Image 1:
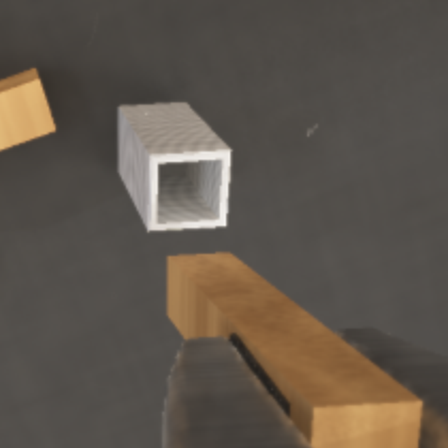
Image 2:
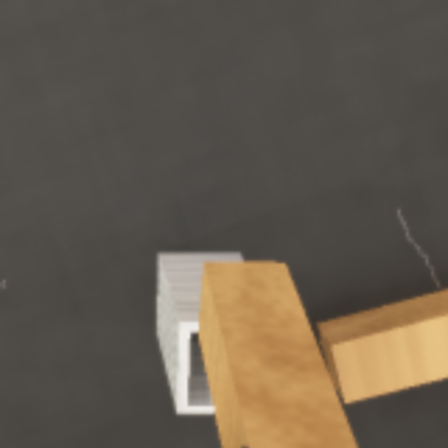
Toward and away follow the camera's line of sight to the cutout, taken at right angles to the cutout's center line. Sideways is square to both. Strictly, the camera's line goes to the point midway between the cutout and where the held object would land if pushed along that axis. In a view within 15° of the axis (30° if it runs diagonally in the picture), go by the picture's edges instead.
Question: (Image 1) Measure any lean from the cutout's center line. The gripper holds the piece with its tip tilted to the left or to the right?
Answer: The tip is tilted to the left.
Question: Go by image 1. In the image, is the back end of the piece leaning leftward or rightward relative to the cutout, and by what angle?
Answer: Rightward, 5.5°
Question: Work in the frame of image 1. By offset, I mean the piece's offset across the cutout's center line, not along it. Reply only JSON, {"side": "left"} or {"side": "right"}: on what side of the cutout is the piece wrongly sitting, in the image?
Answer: {"side": "left"}
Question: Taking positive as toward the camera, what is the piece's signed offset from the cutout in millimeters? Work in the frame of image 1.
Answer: -12.4 mm
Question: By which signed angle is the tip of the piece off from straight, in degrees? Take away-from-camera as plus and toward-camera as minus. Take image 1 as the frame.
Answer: +8.8°
